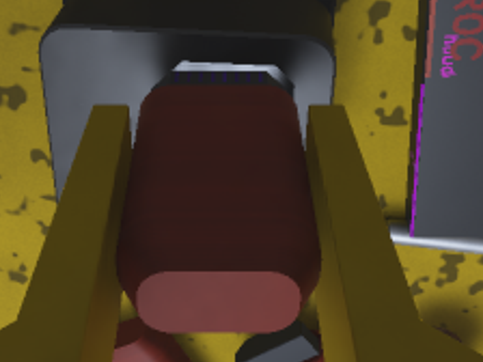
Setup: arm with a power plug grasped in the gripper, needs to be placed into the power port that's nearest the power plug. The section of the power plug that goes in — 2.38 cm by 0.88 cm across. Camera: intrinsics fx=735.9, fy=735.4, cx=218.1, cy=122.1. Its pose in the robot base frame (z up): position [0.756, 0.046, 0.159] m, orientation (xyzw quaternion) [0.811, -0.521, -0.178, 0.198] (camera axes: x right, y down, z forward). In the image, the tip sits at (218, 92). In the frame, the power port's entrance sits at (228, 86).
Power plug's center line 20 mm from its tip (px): (218, 159)
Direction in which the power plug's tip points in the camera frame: [0.00, -0.55, 0.84]
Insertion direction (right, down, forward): [0.08, -0.51, 0.86]
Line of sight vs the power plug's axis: 31 degrees
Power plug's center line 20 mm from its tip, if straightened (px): (207, 153)
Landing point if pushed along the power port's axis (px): (220, 82)

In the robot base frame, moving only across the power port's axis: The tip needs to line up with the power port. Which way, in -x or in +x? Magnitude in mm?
0 mm

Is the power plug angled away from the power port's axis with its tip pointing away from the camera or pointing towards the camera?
Towards

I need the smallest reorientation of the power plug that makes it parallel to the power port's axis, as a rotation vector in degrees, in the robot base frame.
[-5, 1, 0]

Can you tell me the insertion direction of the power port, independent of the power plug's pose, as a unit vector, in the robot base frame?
[0.00, 0.00, -1.00]

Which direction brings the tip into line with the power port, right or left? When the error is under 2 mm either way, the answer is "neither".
neither

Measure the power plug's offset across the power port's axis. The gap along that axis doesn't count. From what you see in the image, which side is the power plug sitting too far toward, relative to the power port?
The left

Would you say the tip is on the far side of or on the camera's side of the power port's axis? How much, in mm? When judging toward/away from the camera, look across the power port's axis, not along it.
1 mm to the camera's side
